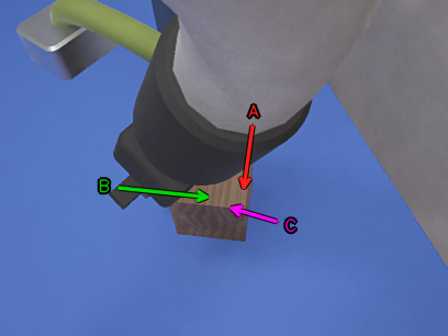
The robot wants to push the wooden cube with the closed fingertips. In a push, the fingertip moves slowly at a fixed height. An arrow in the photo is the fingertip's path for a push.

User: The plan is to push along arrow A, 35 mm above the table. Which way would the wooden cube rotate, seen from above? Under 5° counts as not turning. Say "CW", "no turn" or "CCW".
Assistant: CW
